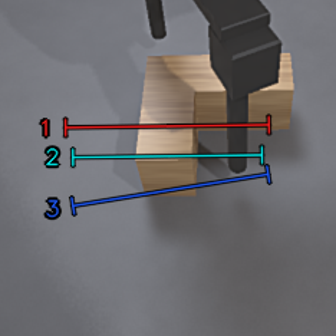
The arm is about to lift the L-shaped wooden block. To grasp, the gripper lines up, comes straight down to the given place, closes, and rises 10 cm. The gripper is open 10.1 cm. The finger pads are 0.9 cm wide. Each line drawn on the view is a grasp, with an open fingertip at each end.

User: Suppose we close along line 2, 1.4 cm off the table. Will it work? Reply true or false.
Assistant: true
